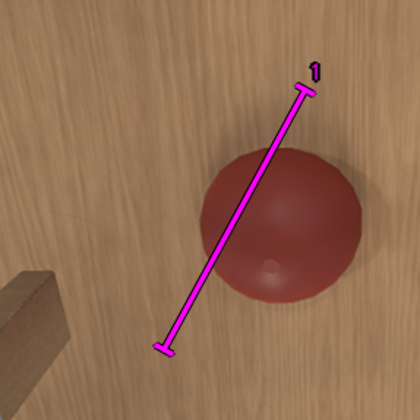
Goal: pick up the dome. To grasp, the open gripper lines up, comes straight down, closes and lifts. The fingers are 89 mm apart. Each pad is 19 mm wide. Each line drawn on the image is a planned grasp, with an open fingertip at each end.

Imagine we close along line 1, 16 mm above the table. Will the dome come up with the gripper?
No.
